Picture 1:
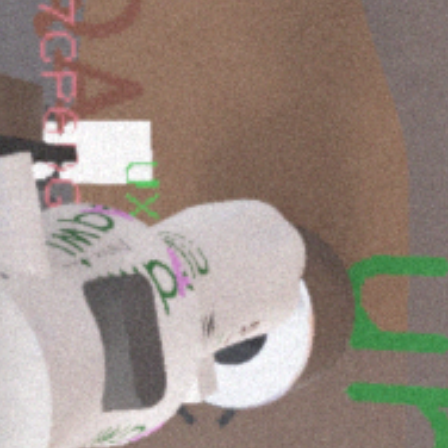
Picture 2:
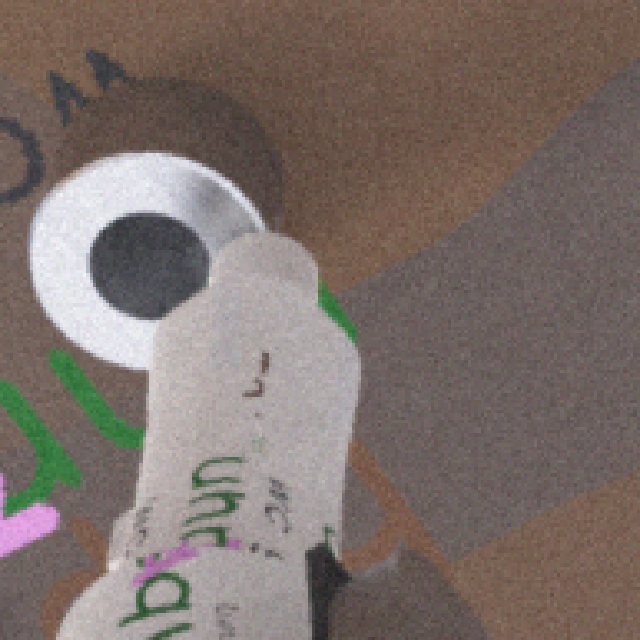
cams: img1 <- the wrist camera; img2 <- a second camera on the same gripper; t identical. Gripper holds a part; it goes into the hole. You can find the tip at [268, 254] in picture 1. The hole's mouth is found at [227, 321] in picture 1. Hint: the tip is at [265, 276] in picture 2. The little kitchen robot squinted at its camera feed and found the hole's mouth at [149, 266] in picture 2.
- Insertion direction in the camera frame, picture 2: [0.09, -0.35, 0.93]
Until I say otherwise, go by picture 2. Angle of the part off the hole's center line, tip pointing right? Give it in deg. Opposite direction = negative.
0
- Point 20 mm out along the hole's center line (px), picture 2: [114, 424]
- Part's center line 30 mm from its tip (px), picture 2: [233, 553]
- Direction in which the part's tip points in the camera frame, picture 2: [0.09, -0.40, 0.91]
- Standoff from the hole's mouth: 0 mm
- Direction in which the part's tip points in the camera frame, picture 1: [0.37, -0.15, 0.92]
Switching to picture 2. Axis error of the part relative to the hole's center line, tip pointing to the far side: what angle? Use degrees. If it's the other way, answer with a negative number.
-3
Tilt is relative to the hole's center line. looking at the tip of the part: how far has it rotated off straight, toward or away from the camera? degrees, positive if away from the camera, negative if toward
-3°
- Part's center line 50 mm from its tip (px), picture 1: [31, 348]
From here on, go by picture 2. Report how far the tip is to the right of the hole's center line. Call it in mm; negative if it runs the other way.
9
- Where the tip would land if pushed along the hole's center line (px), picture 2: [265, 273]
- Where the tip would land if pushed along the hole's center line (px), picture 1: [270, 253]
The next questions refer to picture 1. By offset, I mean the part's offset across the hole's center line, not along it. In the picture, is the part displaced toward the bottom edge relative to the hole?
No
